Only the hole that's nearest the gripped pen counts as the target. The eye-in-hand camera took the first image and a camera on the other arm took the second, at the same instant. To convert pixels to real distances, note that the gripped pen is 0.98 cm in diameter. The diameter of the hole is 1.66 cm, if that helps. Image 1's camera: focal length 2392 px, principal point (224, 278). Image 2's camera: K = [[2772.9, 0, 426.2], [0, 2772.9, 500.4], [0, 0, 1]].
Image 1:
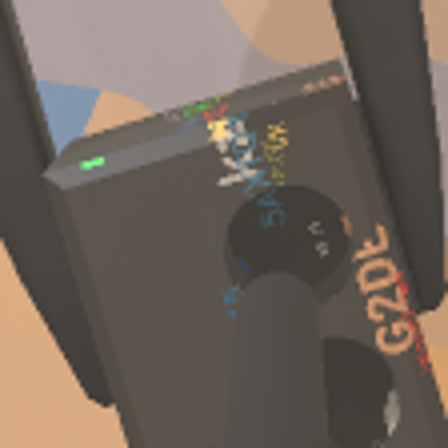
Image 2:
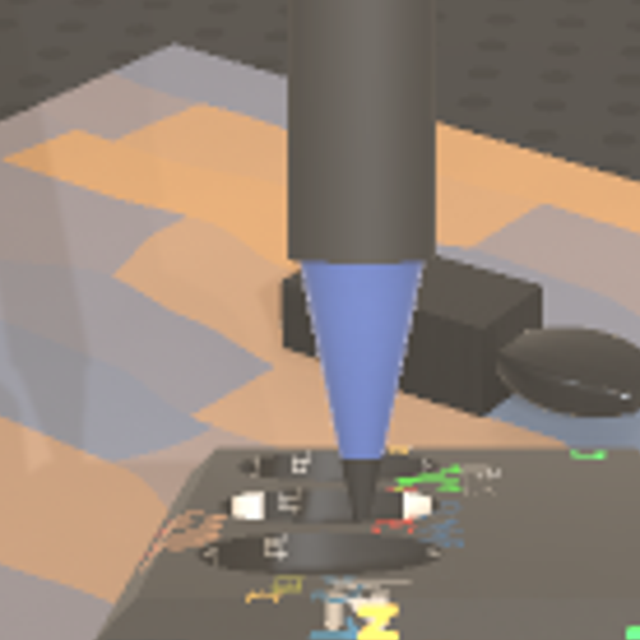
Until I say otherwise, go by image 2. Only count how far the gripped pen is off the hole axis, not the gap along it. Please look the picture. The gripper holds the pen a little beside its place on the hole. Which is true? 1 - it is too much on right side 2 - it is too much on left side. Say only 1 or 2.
1
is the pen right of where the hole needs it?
yes
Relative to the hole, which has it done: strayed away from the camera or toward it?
away
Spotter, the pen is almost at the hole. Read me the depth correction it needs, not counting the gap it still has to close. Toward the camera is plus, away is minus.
+3.7 mm
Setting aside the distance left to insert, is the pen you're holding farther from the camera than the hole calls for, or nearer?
Farther
